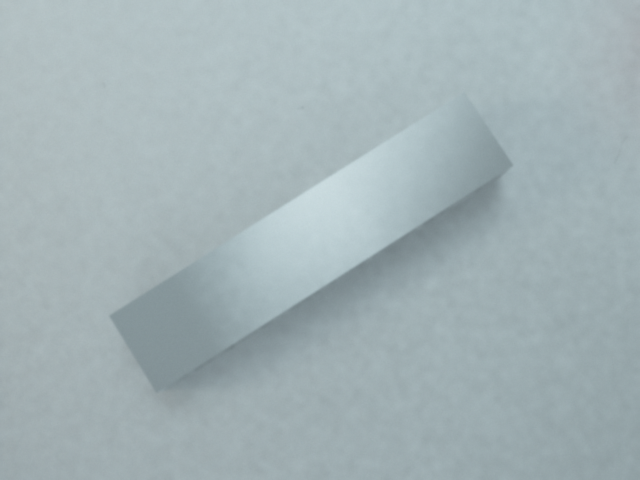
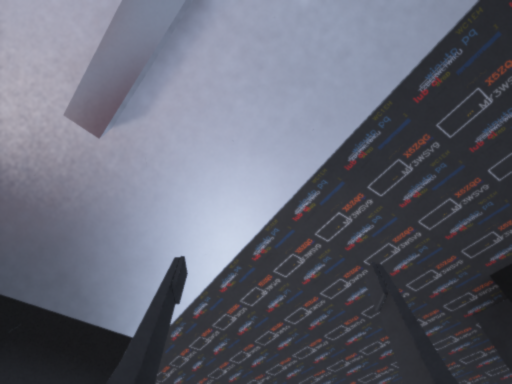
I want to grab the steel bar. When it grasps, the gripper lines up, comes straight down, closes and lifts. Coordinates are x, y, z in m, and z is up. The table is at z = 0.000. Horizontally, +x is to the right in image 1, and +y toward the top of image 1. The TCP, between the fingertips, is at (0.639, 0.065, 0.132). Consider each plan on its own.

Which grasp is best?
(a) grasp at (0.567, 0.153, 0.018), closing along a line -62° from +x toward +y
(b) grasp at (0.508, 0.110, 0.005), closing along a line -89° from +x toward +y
(a)

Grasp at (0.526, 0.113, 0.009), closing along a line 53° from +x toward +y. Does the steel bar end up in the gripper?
No

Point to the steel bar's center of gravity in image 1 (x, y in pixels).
(313, 243)

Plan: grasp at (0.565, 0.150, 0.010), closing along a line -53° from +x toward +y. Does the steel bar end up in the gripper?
Yes.

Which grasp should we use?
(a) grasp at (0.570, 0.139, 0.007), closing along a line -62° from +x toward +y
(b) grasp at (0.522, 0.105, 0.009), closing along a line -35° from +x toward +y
(a)
